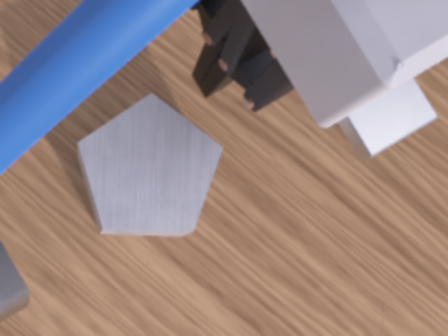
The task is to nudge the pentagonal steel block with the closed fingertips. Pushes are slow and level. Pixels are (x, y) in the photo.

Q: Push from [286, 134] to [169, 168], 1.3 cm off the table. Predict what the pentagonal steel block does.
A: It slides along with almost no turn.
